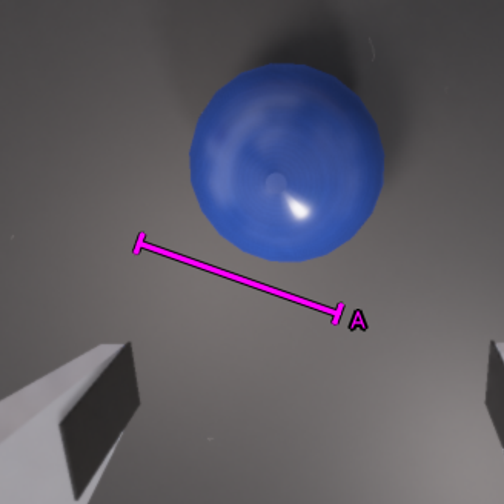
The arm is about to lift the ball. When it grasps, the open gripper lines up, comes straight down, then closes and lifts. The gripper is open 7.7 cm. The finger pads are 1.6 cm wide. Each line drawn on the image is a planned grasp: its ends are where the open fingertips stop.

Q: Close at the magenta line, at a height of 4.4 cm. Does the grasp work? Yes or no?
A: No
